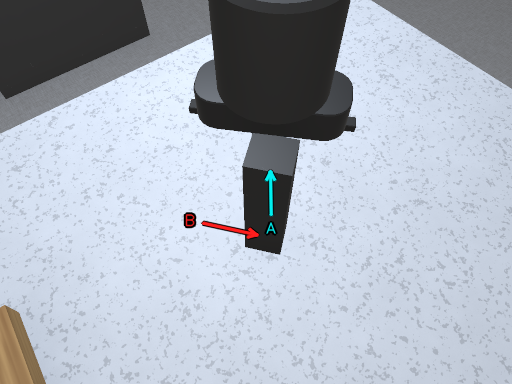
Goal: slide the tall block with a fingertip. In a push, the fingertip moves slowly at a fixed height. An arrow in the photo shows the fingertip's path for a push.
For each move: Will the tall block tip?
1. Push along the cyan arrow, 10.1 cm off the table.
Yes.
